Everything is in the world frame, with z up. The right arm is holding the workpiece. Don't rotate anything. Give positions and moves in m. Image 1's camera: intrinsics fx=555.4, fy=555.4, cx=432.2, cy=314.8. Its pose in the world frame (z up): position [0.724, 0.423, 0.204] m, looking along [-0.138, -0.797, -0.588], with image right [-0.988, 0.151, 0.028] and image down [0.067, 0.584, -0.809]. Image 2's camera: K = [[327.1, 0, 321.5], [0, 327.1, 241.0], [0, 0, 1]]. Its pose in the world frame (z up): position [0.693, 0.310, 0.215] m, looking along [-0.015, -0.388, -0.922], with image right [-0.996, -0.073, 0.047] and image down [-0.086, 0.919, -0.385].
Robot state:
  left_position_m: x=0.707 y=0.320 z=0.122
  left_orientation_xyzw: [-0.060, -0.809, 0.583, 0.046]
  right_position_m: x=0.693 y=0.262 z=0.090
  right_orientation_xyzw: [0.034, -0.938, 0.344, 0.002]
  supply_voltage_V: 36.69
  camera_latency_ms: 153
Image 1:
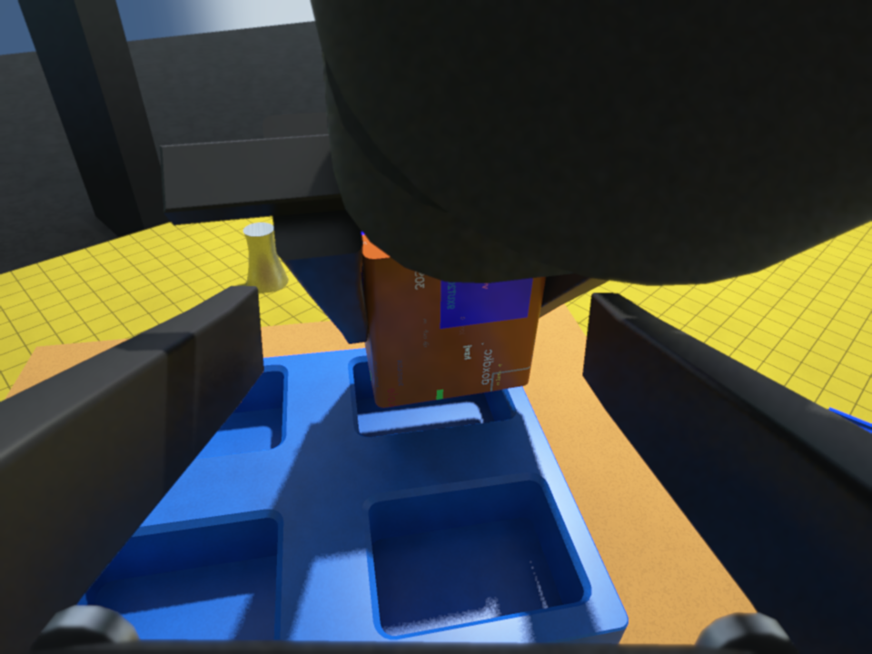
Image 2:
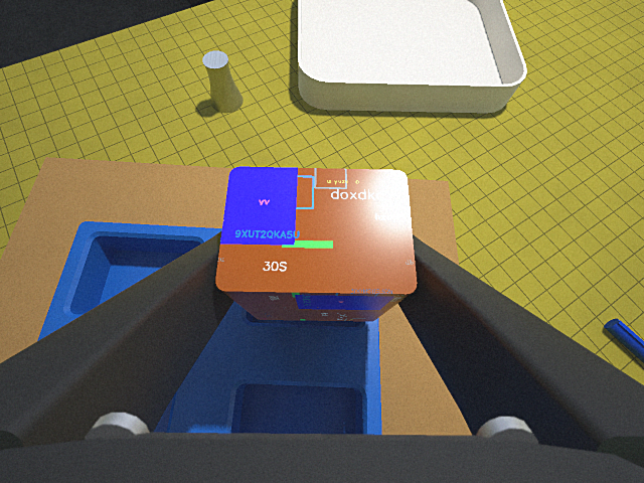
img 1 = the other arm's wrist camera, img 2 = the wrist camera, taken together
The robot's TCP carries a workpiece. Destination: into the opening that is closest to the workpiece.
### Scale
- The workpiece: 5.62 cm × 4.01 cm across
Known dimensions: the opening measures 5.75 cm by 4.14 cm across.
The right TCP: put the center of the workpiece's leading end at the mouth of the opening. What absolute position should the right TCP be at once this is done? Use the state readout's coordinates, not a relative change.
x=0.698 y=0.261 z=0.076
